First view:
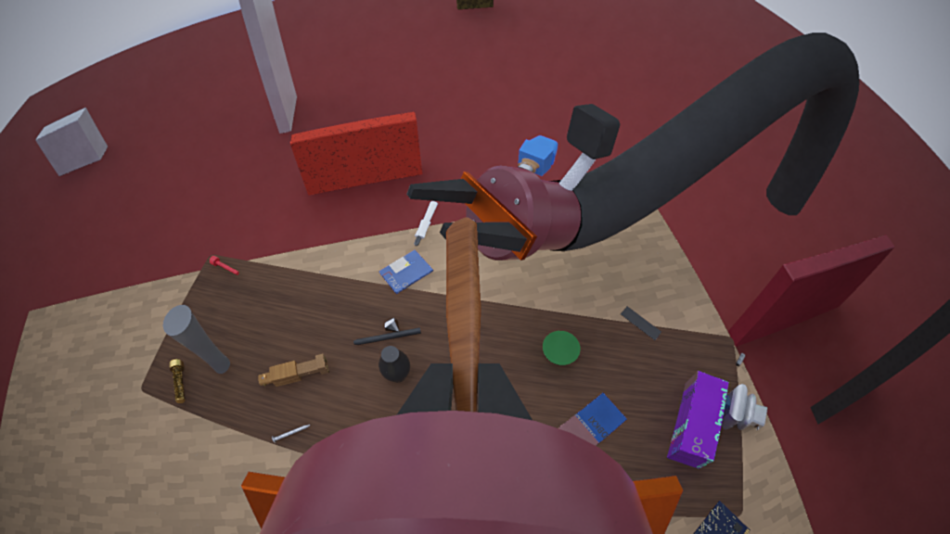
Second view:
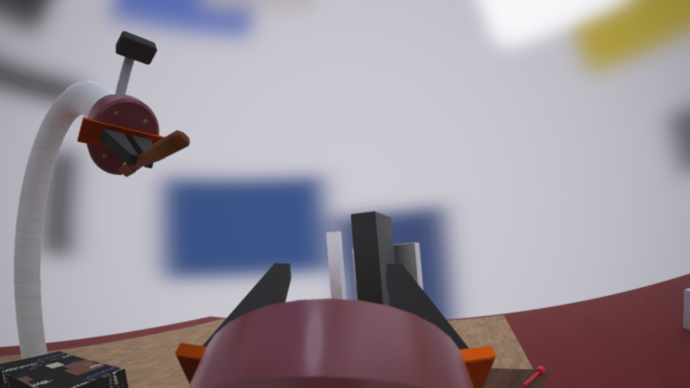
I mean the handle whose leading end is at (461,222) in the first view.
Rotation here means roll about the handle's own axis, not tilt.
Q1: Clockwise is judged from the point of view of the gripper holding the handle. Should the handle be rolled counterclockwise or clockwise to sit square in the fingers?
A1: clockwise
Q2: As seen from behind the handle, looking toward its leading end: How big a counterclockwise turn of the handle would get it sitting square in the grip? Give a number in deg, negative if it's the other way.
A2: -29
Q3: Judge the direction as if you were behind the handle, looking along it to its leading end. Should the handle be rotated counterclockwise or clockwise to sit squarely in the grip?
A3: clockwise
